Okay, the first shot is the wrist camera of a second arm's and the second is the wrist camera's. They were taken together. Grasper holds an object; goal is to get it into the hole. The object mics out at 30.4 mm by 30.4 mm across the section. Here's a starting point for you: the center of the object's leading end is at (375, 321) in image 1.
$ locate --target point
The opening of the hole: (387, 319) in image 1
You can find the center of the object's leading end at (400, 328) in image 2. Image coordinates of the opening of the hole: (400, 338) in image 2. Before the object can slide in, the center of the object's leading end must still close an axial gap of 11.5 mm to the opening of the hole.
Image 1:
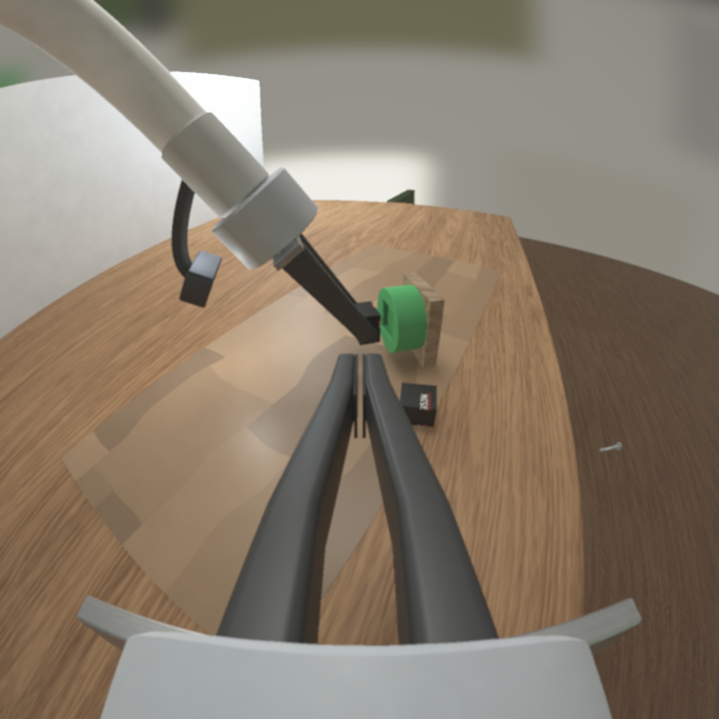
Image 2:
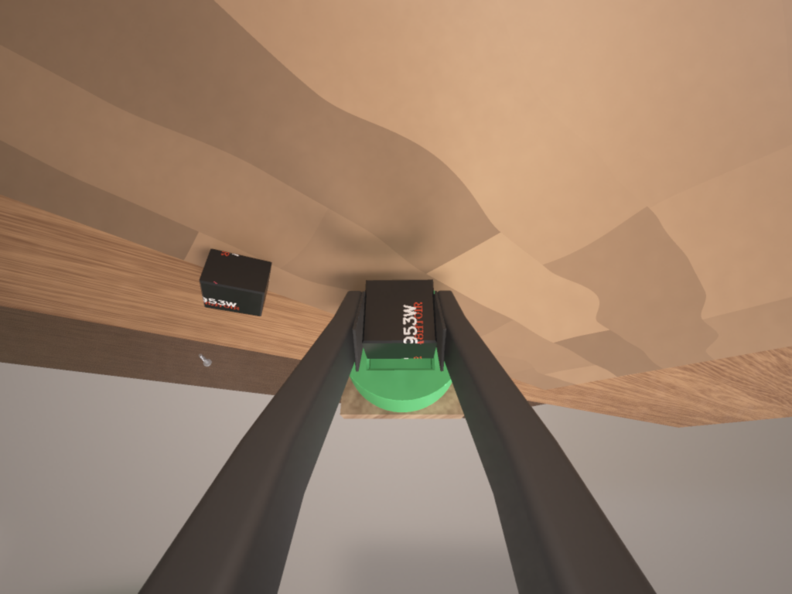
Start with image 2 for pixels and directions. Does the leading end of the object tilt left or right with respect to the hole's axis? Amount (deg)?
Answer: Right, 1 degree

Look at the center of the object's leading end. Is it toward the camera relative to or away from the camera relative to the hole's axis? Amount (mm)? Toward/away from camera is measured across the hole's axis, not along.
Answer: Away, 0.1 mm
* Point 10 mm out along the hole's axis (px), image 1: (377, 321)
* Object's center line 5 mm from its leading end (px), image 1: (371, 322)
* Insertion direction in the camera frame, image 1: [0.97, -0.16, 0.20]
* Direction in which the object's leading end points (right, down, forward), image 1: [0.96, -0.16, 0.21]
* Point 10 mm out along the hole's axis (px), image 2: (400, 330)
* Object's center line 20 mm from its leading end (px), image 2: (399, 309)
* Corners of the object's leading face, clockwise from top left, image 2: (371, 302), (428, 302), (431, 357), (369, 357)
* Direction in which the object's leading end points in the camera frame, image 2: [0.02, 0.49, 0.87]
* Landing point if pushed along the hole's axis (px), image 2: (400, 337)
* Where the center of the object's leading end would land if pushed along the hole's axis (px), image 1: (387, 319)
